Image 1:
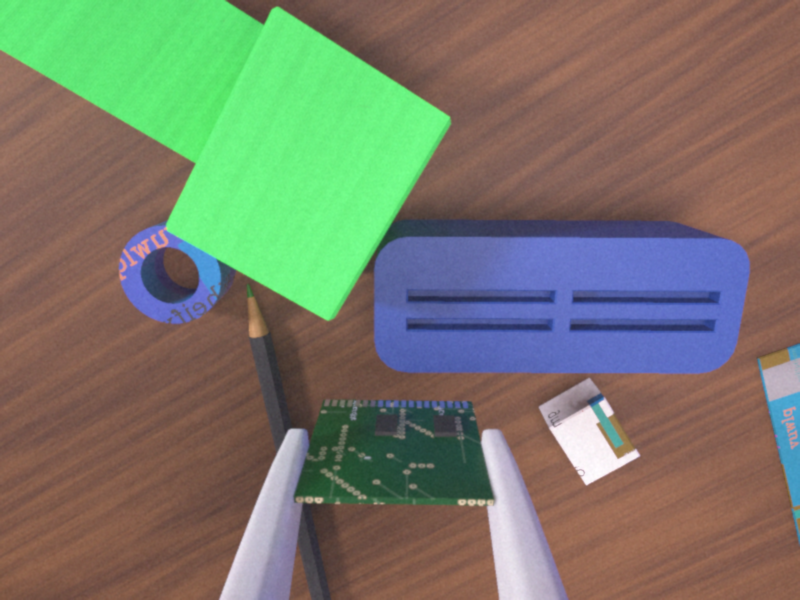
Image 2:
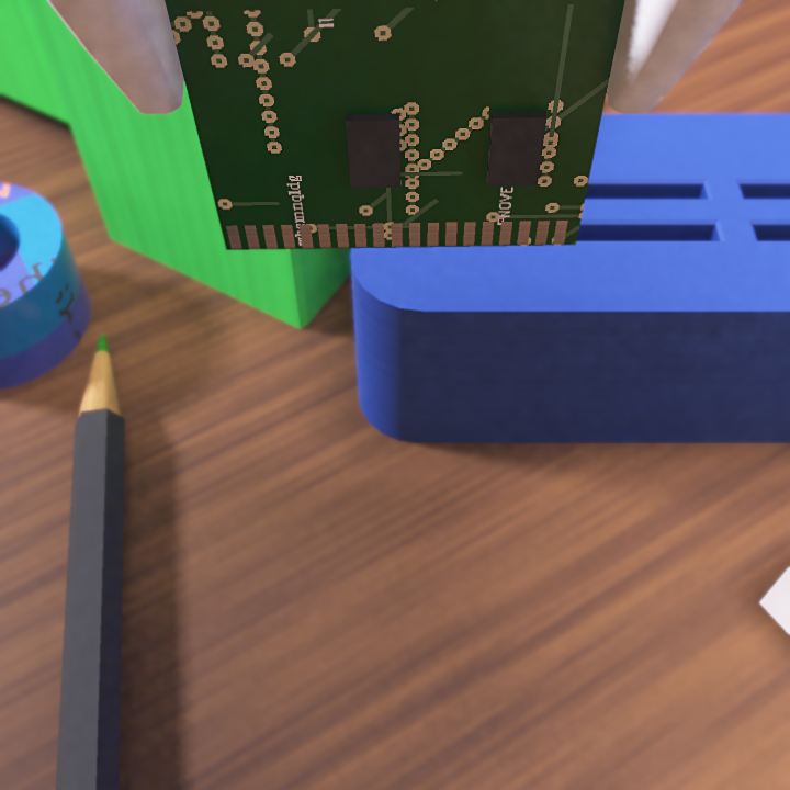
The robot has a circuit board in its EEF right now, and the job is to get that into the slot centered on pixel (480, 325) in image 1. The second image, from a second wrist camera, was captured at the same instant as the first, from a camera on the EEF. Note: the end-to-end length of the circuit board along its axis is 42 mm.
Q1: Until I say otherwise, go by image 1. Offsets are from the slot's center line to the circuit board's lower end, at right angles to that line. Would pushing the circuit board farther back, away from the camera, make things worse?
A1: Yes
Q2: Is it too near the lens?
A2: No
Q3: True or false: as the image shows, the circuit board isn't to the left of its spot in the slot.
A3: False
